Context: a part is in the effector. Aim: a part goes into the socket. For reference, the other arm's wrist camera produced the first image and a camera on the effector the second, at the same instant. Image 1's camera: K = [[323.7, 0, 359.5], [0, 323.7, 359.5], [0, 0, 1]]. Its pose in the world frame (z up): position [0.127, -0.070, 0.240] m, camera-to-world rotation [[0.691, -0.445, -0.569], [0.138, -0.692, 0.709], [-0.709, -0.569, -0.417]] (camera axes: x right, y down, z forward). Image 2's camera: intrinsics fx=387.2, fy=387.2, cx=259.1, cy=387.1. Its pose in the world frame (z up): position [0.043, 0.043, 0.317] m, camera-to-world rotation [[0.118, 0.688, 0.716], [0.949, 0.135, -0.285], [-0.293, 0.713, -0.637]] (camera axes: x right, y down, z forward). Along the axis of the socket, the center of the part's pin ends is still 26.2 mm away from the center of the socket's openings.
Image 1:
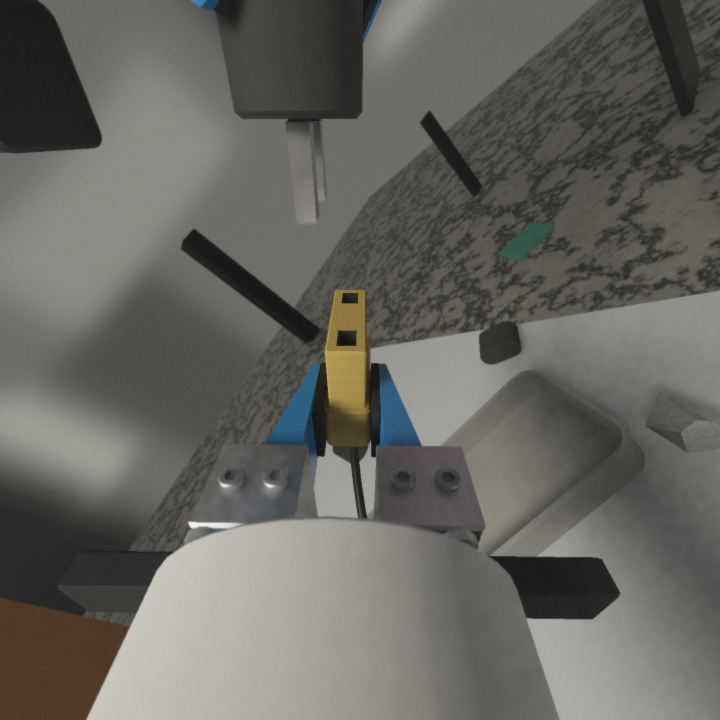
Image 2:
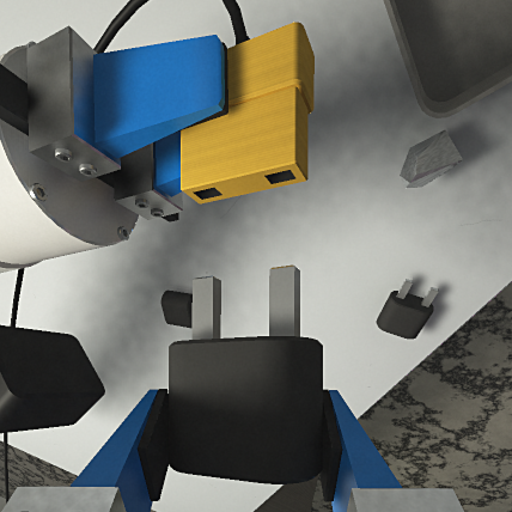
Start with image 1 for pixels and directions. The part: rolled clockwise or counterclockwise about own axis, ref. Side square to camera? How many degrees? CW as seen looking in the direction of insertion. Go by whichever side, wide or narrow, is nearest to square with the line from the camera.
clockwise, 7°
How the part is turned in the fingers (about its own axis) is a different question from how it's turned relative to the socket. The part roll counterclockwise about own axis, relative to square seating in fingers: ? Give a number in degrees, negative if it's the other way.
+25
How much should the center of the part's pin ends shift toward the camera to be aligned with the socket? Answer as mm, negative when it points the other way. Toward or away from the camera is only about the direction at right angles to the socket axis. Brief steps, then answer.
Image 1: tip at (314, 209), socket at (348, 315)
Image 2: tip at (244, 273), socket at (242, 185)
Let g be the gap along the axis, d the offset away from image 1's camera, and s the offset to the right in image 1
s ≈ -7.3 mm
In image 1 it looks 25.2 mm out along the axis: 0.87 g + 0.49 d + 0.02 s = 25.2
In image 2 it looks 0.4 mm across the axis (right is positive): 0.84 d + 0.54 s = 0.4
Solving: g = 26.2 mm, d = 5.2 mm
So: +5.2
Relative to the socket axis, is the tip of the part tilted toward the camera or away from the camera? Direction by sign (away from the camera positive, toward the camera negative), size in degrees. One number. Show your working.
If it were straight, the part would be seen about 78° from end-on
It's seen about 78° from end-on
Its rear end leans 78 - 78 = 0°
So: 0
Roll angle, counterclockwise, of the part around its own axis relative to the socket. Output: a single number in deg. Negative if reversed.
+1
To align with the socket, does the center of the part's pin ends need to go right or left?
right
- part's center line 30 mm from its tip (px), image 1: (299, 30)
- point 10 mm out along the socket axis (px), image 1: (347, 281)
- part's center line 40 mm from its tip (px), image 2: (243, 433)
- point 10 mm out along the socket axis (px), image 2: (242, 222)
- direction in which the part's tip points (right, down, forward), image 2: [0.00, -1.00, -0.01]
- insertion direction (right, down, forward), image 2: [0.00, -1.00, -0.01]
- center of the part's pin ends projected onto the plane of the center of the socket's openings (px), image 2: (244, 167)
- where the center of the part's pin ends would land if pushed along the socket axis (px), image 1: (321, 308)
